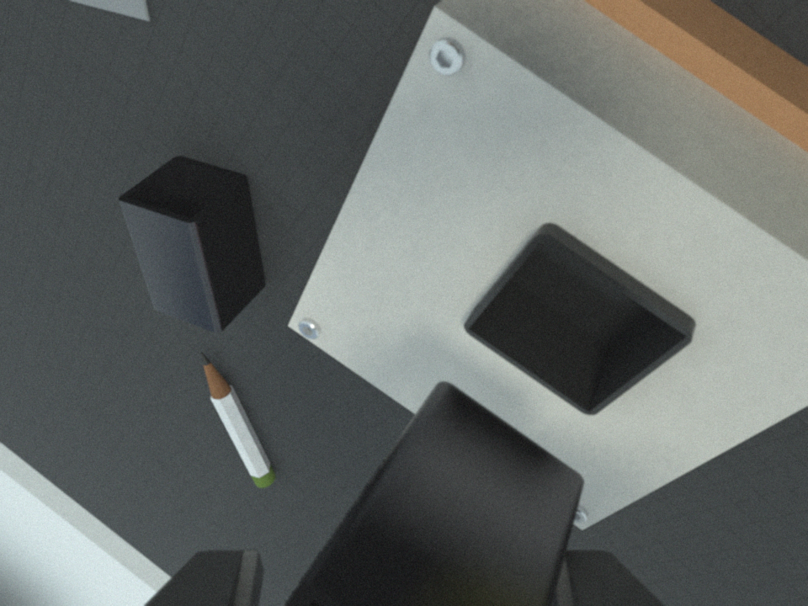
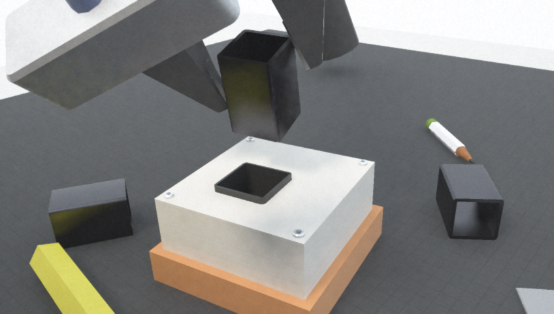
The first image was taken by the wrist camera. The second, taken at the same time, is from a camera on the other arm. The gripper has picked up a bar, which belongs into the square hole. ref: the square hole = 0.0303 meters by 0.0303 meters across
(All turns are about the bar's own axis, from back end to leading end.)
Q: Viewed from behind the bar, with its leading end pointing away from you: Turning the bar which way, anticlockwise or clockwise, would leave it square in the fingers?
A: anticlockwise
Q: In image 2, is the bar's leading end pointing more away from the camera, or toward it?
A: away
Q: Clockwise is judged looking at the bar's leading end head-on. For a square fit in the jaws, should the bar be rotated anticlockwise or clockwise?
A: clockwise
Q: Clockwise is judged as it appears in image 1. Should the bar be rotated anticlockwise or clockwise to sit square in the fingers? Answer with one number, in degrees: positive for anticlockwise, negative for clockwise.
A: 28
